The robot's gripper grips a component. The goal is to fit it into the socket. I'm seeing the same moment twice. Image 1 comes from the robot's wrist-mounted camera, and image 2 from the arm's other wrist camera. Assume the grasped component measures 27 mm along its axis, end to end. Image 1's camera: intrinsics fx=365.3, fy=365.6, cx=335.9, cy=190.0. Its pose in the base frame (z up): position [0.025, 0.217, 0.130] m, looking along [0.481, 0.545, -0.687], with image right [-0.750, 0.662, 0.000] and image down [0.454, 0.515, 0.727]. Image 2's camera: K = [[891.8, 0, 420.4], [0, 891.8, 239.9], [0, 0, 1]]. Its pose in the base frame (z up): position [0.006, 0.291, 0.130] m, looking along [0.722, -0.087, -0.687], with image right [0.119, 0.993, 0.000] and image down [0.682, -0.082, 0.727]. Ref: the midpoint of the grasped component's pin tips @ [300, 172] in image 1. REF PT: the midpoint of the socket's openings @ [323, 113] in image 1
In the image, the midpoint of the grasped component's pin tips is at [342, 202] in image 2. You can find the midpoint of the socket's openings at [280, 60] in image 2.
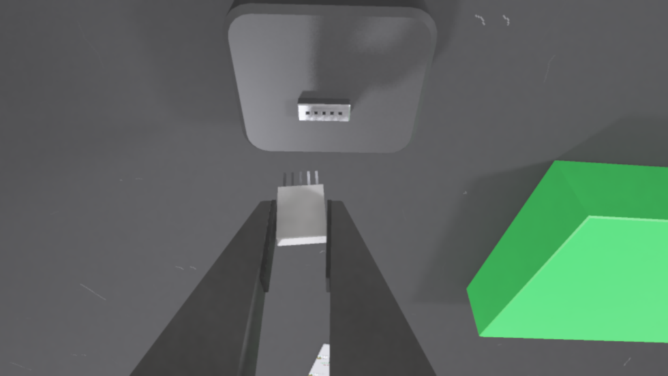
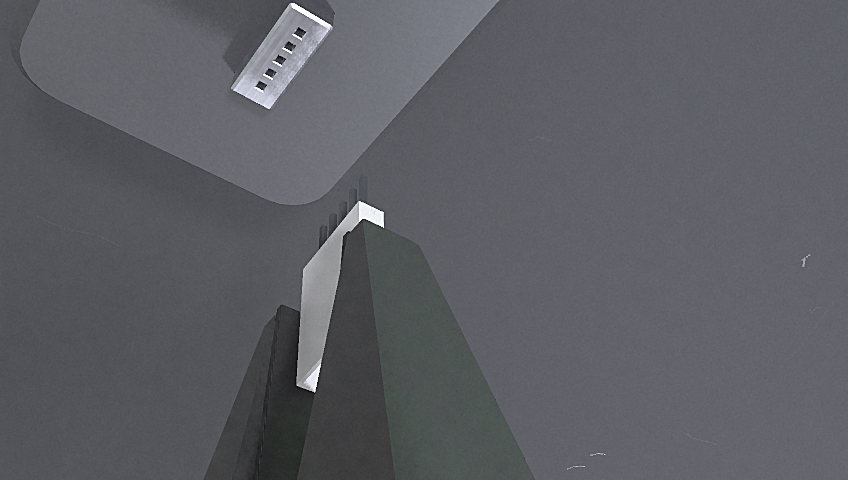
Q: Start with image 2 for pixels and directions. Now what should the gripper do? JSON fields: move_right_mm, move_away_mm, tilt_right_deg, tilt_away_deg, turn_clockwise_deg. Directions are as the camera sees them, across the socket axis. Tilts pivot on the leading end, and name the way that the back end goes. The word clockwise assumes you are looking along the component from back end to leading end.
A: {"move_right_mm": -10.5, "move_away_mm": -12.9, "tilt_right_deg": -2, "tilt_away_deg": 4, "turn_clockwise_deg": 1}
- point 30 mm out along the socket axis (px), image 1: [321, 181]
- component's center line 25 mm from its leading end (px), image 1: [302, 235]
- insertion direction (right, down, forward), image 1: [0.00, -0.73, 0.69]
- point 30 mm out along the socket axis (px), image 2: [249, 226]
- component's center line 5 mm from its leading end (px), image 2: [342, 228]
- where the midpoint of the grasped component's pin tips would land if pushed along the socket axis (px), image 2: [347, 147]
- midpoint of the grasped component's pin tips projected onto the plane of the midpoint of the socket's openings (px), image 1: [302, 149]
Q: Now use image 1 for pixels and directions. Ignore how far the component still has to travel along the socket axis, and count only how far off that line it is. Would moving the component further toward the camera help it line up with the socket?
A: Yes
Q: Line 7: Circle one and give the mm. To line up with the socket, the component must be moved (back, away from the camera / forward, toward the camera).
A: Forward, toward the camera, 15.5 mm
